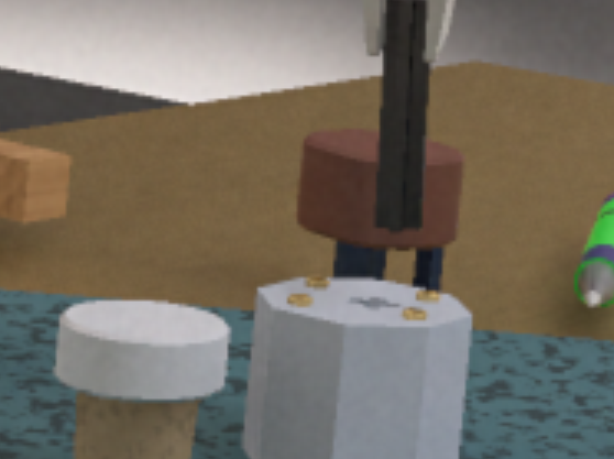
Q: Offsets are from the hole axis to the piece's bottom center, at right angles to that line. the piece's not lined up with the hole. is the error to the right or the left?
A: to the right
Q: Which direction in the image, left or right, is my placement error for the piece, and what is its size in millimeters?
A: Right, 3.3 mm
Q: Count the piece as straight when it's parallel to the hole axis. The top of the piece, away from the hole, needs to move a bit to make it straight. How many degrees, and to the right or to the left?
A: 3° to the right
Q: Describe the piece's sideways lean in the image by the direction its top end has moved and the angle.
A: Left, 3°
